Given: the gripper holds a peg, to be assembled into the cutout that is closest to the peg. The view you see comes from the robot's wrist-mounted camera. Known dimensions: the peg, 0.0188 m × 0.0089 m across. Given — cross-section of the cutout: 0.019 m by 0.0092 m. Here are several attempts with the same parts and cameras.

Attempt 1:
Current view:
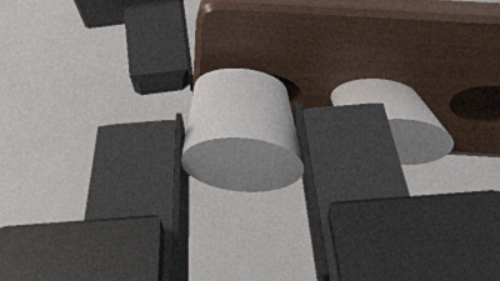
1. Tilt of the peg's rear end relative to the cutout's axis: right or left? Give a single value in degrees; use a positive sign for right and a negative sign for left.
0
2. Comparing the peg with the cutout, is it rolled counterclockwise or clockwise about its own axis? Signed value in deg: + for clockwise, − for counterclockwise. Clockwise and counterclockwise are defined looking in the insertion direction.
2
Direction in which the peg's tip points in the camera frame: [0.03, -0.22, 0.98]
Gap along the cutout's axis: 6.4 mm

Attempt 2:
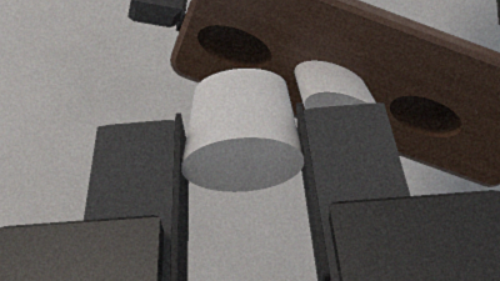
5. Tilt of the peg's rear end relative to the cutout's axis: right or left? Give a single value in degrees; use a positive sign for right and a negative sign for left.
0
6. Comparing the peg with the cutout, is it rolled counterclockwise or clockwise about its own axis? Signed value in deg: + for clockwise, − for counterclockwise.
-26
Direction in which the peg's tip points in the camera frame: [0.03, -0.22, 0.98]
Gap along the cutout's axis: 26.3 mm

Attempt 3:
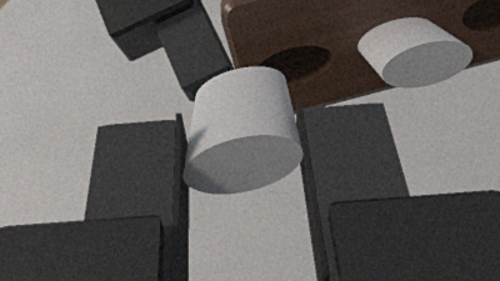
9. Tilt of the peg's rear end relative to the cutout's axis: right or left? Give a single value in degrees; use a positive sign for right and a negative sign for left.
-2
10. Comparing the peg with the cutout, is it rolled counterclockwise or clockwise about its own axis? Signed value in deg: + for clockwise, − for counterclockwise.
0
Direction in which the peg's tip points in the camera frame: [0.03, -0.22, 0.98]
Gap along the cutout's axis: 22.8 mm
